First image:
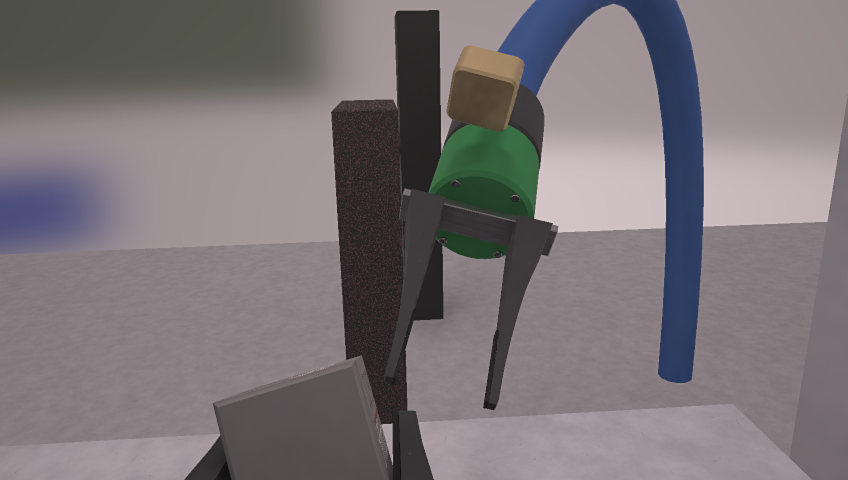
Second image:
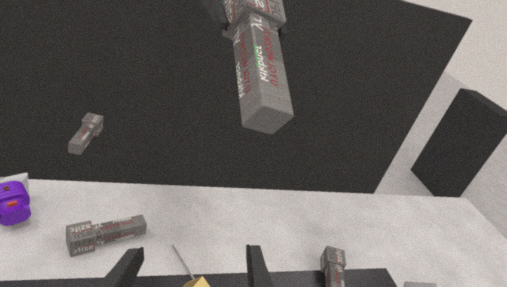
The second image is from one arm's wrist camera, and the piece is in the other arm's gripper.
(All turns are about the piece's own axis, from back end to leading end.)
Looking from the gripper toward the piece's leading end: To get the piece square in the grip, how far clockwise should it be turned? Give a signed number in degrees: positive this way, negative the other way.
16
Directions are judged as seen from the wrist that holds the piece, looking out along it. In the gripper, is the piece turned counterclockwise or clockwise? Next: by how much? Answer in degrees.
16 degrees counterclockwise
